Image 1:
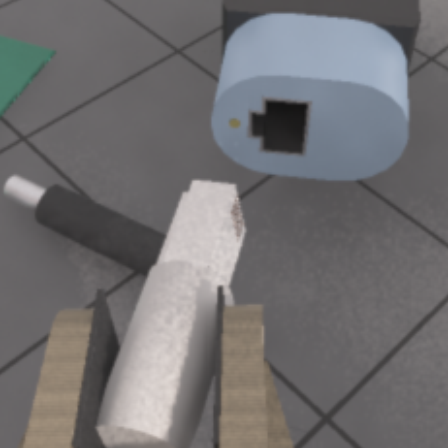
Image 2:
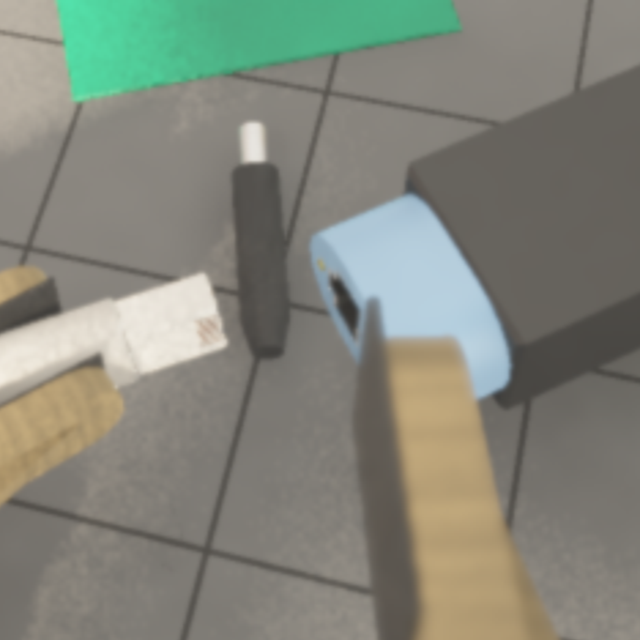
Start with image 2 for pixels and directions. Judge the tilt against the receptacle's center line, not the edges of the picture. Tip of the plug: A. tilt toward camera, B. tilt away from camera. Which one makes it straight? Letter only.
B
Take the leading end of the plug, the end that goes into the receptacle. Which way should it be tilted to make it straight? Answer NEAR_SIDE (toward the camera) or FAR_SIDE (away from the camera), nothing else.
FAR_SIDE
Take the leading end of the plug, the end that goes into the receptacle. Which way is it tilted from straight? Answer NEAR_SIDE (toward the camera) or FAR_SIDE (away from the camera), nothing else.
NEAR_SIDE
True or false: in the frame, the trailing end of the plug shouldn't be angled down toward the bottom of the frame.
False
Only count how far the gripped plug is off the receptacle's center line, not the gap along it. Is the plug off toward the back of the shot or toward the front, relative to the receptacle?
Toward the back
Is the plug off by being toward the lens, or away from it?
Away from the lens, 3.0 mm.
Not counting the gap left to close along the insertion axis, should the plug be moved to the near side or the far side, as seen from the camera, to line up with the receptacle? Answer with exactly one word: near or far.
near
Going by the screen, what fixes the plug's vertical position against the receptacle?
Bring it lower
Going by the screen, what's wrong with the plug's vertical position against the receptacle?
It's high
